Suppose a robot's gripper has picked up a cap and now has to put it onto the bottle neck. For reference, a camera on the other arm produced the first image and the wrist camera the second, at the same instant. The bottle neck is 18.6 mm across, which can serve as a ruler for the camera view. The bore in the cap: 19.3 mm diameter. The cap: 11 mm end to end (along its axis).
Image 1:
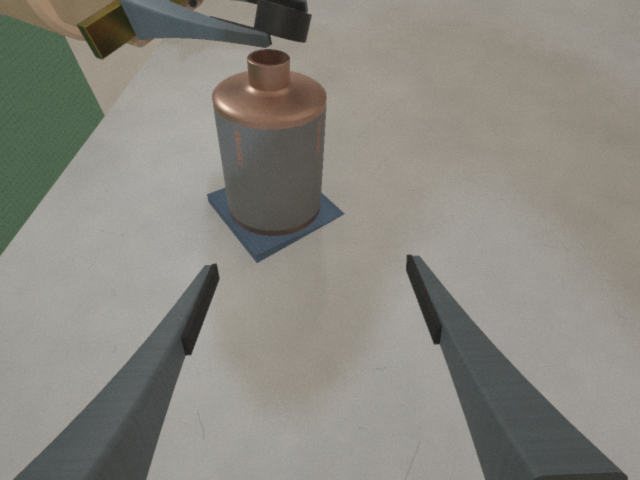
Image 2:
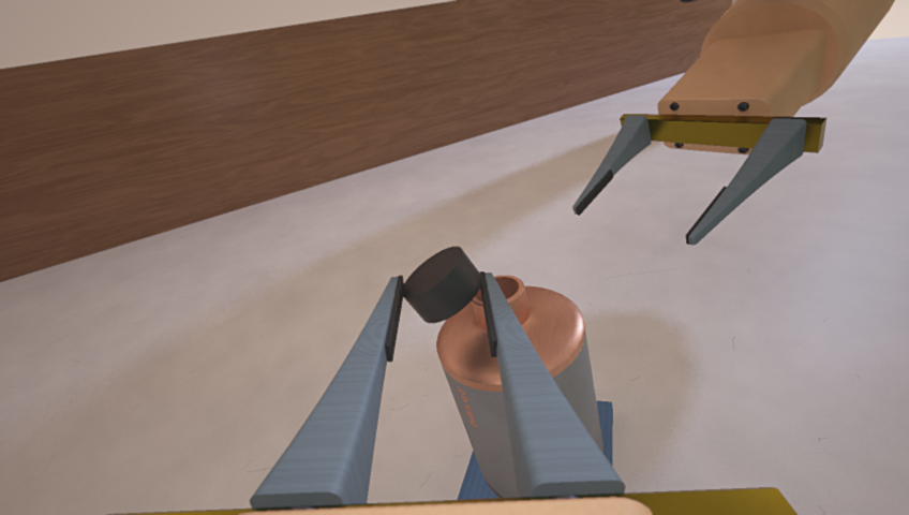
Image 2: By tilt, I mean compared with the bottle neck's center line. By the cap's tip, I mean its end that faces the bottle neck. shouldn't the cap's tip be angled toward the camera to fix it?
no

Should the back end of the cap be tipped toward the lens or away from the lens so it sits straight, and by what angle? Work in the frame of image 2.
Toward the lens, 3.8°

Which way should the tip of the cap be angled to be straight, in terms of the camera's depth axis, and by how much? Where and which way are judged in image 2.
Away from the camera, 3.8°

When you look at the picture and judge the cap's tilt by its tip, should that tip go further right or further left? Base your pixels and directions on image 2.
The tip should go further left.

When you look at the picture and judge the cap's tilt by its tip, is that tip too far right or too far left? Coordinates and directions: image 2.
The tip is too far right.

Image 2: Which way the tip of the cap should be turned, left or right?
It should be turned to the left.

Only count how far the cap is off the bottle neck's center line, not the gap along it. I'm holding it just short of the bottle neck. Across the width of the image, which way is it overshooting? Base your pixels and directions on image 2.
To the left.

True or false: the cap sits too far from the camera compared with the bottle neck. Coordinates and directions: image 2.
False
